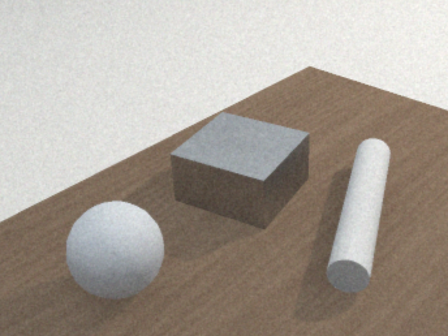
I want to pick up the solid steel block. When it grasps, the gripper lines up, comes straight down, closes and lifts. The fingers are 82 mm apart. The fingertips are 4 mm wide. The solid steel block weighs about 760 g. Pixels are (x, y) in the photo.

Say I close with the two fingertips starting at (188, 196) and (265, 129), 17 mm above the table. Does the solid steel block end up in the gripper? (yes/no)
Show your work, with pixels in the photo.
Way in: clear.
The fingers overlap it by 14 mm from their tips.
Width at the pads: 54 mm
Once gripped, the pads press on it head-on.
Weight: about 760 g
Center of mass: (242, 166), 9 mm horizontally from the middle of where it's gripped
The pads can hold that.
Answer: yes
